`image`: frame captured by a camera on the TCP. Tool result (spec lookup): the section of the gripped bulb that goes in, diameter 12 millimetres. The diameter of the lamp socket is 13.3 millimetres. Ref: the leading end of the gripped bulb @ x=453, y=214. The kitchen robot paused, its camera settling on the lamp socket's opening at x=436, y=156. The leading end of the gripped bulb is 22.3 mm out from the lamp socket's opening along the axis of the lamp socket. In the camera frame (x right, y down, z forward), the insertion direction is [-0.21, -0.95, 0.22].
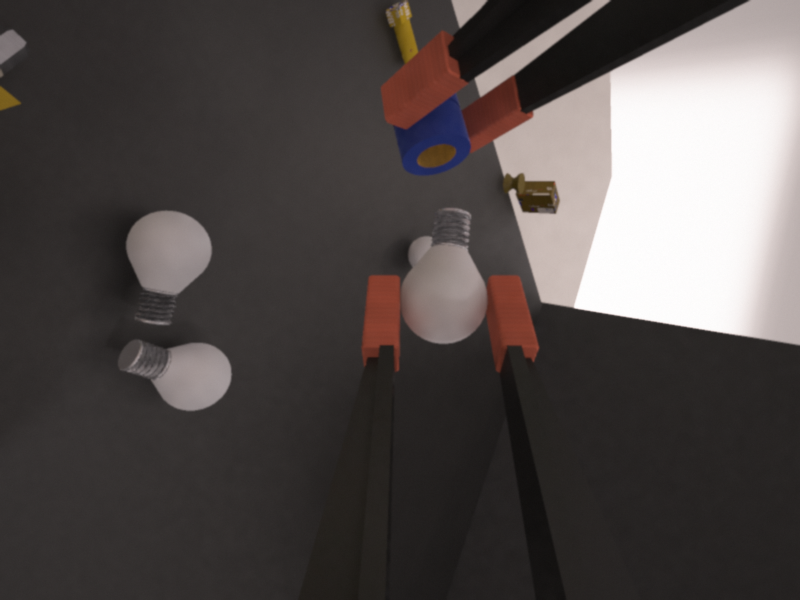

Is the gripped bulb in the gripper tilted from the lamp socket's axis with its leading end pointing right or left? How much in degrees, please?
20 deg right
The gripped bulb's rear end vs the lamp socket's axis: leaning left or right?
left
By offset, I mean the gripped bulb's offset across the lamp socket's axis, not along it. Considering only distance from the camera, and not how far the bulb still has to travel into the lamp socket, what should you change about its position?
Move it farther from the camera
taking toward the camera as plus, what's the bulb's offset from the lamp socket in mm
+1.8 mm
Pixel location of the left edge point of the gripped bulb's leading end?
x=435, y=213
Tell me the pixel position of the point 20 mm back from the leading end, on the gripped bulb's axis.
x=445, y=275
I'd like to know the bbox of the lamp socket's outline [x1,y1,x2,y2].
[417, 144, 455, 167]
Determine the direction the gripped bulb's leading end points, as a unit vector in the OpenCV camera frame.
[0.13, -0.98, 0.16]
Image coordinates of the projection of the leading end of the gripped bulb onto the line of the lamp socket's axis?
x=452, y=216
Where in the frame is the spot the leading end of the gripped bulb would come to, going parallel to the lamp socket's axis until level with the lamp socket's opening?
x=437, y=153
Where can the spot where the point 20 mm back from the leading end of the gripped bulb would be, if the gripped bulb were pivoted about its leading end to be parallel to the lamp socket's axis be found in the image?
x=468, y=273
